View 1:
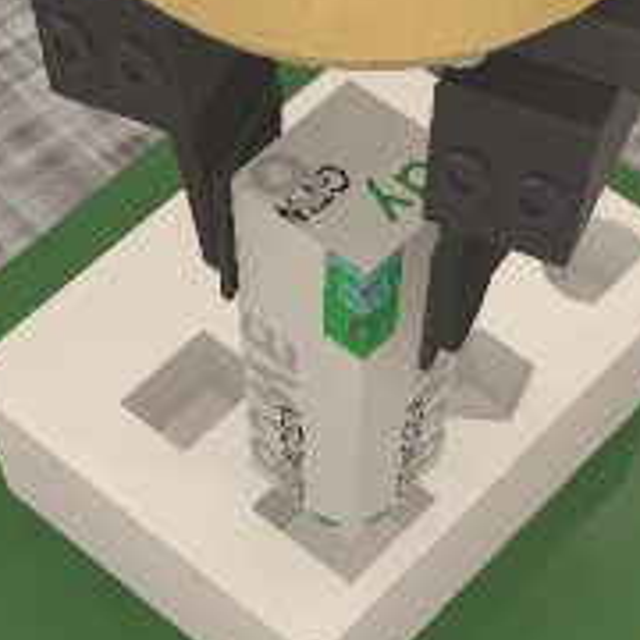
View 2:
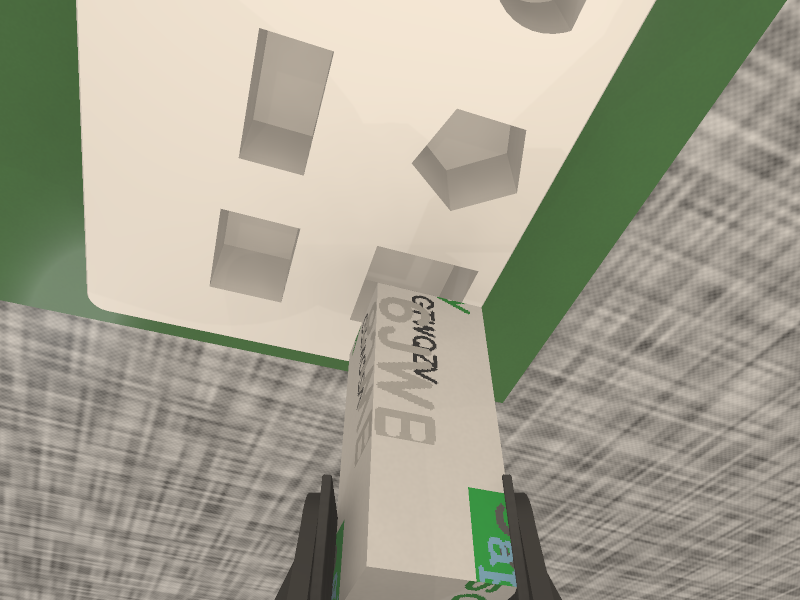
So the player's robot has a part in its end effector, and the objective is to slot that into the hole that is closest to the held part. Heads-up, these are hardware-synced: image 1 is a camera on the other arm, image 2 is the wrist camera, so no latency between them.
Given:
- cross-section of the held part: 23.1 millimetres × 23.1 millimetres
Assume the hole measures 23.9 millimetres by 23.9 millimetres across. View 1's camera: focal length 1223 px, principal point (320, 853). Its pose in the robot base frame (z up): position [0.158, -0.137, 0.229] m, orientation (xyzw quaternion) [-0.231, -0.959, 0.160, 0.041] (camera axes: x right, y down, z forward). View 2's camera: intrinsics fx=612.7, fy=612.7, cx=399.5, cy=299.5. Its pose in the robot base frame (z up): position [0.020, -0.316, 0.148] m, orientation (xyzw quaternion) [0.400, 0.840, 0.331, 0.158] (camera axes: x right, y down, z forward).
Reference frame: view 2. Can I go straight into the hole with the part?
Yes. It's lined up and straight, so guide it straight in.
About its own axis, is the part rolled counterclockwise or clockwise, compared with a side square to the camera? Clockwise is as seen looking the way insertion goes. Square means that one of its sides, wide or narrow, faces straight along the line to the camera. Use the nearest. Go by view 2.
Clockwise
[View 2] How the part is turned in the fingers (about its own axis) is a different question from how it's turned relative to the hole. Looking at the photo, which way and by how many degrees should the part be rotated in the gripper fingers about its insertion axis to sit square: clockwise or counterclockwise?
counterclockwise, 18°
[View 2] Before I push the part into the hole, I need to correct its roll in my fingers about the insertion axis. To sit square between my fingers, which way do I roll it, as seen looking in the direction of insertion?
Counterclockwise
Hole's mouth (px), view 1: (344, 503)
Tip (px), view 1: (346, 463)
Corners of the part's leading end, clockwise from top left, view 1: (251, 468), (340, 385), (441, 459), (352, 545)
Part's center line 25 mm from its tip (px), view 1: (350, 360)
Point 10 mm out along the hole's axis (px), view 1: (345, 468)
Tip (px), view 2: (413, 331)
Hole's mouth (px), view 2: (411, 296)
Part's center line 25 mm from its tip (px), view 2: (415, 425)
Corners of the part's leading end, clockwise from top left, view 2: (377, 282), (481, 307), (443, 374), (349, 354)
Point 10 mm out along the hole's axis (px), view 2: (412, 326)
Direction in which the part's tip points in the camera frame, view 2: [0.00, -0.68, 0.73]
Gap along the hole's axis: 11 mm
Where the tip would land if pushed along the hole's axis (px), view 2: (412, 296)
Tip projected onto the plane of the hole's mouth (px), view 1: (344, 503)
